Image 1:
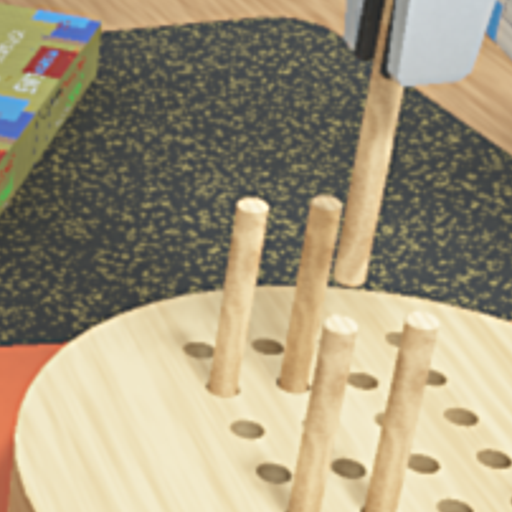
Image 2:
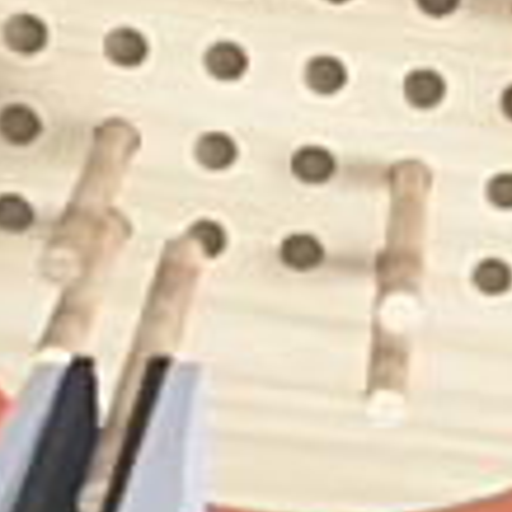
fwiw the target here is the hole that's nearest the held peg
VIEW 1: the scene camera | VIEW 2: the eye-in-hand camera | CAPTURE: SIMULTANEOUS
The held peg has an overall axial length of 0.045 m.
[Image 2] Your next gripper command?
It's lined up and straight, so guide it straight in.
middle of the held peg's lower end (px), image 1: [348, 279]
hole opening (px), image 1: [319, 425]
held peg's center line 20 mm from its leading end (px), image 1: [372, 156]
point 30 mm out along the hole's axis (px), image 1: [353, 254]
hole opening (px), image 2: [215, 151]
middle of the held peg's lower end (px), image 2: [183, 253]
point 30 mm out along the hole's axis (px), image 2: [177, 272]
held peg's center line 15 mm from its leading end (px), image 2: [161, 324]
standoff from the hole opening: 25.7 mm
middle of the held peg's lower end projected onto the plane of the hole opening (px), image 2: [215, 151]
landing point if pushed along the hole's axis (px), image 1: [319, 425]
